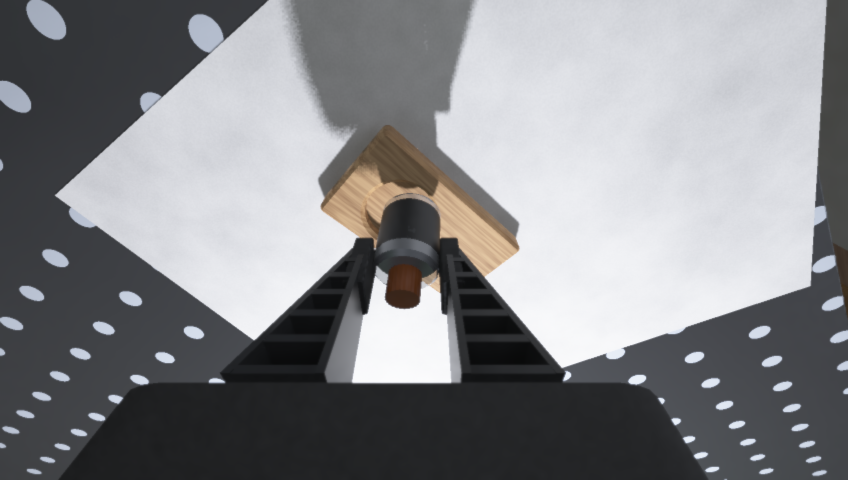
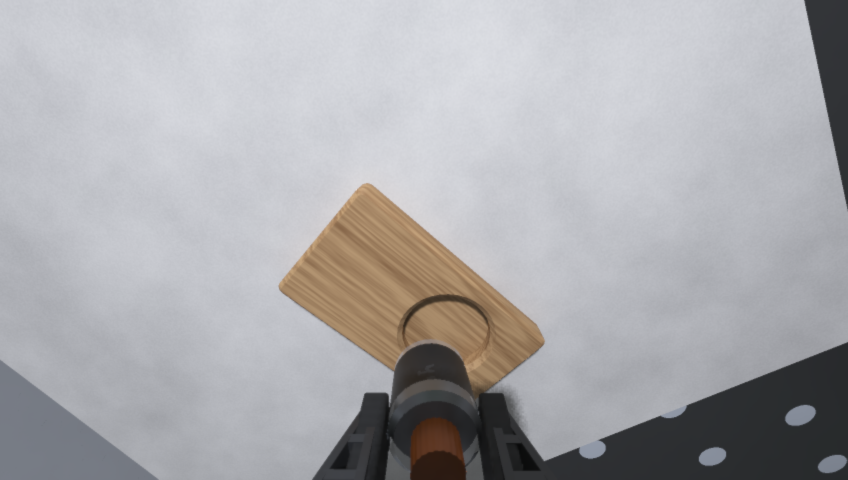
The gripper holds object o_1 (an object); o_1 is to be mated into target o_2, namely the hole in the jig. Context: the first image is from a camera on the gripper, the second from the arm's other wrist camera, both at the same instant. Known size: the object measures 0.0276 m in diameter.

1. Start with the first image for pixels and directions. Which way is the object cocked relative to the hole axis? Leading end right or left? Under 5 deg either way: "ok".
ok
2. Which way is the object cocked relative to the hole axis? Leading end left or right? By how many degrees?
1 deg right
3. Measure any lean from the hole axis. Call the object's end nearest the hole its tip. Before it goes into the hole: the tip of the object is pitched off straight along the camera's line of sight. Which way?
Toward the lens
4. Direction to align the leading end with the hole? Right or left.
Left
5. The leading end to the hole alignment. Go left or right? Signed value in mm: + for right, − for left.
-6.0
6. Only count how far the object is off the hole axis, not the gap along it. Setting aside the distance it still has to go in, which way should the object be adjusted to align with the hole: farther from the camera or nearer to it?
Farther
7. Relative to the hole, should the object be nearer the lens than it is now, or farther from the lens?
Farther
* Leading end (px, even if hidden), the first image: [412, 212]
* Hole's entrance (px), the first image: [399, 215]
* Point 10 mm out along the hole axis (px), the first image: [398, 225]
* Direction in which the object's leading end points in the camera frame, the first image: [0.05, -0.73, 0.68]
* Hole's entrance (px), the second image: [446, 337]
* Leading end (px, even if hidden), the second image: [429, 370]
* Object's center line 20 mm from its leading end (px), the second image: [432, 401]
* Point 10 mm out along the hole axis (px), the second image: [447, 353]
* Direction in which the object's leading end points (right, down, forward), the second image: [-0.03, -0.13, 0.99]
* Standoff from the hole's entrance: 10.4 mm
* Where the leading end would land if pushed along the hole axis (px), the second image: [429, 352]
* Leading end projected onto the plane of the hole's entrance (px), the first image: [412, 202]
